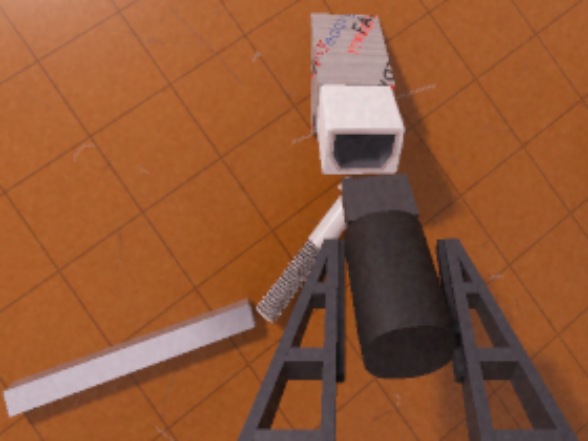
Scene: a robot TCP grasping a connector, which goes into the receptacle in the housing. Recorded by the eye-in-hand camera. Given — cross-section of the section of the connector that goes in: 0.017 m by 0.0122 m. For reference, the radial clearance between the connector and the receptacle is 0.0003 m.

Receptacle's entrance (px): x=363, y=151
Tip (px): x=373, y=193
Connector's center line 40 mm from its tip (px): x=404, y=331
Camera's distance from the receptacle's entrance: 16.3 cm
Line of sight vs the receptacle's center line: 42 deg
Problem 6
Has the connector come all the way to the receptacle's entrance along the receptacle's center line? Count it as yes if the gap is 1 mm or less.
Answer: No
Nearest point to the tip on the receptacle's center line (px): x=372, y=196
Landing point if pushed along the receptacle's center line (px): x=363, y=149
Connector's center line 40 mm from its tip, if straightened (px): x=405, y=335
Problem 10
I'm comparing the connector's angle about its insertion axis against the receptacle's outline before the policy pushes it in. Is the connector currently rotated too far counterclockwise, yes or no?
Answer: Yes.
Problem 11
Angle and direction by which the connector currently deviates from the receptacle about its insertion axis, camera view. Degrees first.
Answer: 5° counterclockwise
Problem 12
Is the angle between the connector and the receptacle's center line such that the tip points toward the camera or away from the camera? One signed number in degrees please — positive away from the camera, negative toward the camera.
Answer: +2
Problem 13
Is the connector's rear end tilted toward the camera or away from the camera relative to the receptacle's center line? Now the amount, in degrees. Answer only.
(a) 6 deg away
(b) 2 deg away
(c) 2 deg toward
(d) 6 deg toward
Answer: c
